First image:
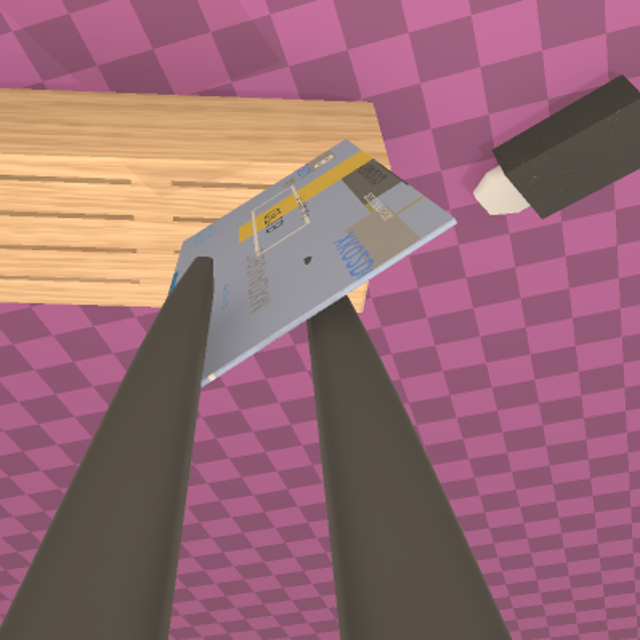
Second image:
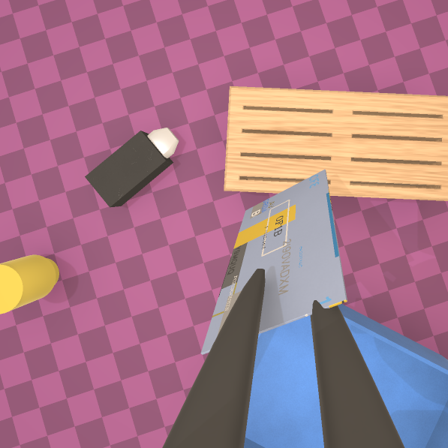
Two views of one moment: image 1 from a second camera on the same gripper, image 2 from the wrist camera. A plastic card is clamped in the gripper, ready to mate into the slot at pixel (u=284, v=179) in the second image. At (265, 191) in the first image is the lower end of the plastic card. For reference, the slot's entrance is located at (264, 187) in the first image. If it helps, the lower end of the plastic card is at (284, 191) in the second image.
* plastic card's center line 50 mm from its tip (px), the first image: (278, 245)
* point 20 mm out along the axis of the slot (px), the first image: (264, 238)
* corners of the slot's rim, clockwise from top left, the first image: (172, 182), (355, 188), (354, 193), (173, 187)
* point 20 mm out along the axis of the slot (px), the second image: (284, 178)
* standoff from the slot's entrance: 8.9 mm
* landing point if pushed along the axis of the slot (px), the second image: (284, 191)
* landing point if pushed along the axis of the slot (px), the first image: (265, 170)
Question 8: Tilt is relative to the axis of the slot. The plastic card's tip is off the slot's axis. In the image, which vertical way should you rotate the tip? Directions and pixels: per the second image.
Down
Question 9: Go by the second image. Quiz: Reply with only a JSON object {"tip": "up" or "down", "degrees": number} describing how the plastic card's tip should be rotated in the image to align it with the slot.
{"tip": "down", "degrees": 30}
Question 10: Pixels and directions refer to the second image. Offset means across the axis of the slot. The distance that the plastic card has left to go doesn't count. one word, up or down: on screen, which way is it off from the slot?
down
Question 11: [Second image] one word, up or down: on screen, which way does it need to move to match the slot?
up
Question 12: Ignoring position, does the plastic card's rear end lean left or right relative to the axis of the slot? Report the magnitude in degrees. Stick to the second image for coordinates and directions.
left, 3°
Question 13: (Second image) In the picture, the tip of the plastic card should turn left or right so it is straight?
left
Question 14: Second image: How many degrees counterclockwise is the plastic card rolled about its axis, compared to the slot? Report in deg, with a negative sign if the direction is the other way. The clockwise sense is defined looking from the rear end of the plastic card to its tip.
34
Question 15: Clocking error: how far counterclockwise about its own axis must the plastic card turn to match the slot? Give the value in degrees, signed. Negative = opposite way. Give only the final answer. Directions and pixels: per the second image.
-34
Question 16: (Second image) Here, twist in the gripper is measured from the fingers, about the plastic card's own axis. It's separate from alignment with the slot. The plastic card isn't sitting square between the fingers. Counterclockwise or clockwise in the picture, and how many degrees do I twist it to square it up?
Clockwise, 32°
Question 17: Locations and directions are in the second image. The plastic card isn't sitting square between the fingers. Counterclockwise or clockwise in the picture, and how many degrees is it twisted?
Counterclockwise, 32°
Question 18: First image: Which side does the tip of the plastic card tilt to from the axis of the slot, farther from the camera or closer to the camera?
farther
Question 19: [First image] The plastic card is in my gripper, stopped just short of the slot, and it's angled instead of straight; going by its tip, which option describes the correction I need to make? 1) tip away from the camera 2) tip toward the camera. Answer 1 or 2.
2
